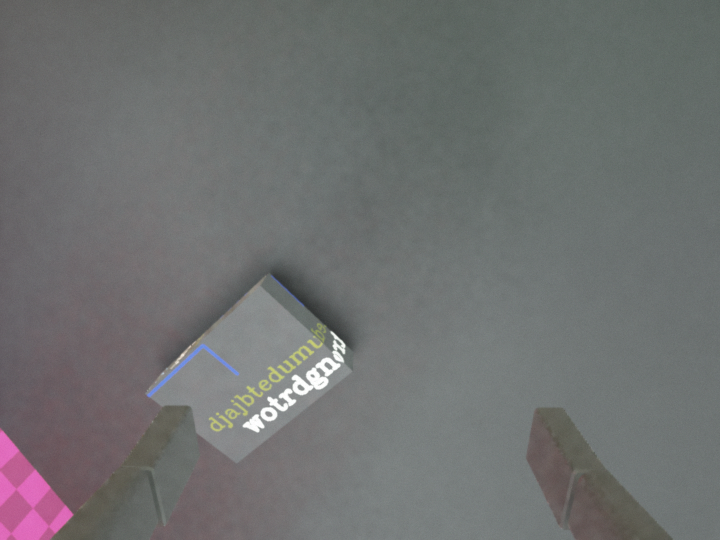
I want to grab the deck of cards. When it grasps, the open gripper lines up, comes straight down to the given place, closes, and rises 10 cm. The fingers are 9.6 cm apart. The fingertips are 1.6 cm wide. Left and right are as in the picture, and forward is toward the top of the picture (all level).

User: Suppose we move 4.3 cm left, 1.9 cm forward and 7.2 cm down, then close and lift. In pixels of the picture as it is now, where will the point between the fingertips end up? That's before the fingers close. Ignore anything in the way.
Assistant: (265, 280)

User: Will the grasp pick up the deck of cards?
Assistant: No
